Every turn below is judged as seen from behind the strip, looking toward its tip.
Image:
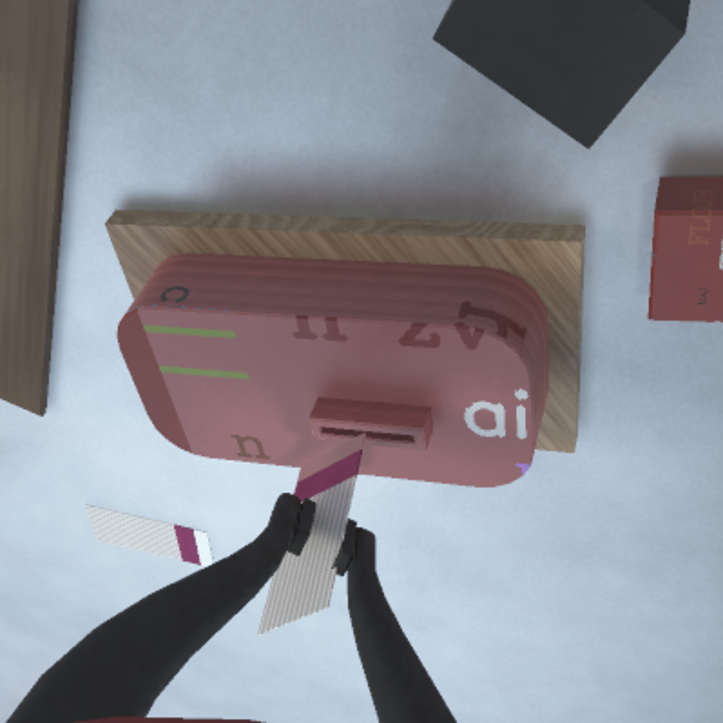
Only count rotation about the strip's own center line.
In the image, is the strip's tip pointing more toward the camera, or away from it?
away
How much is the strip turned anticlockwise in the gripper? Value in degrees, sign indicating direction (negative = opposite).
-26
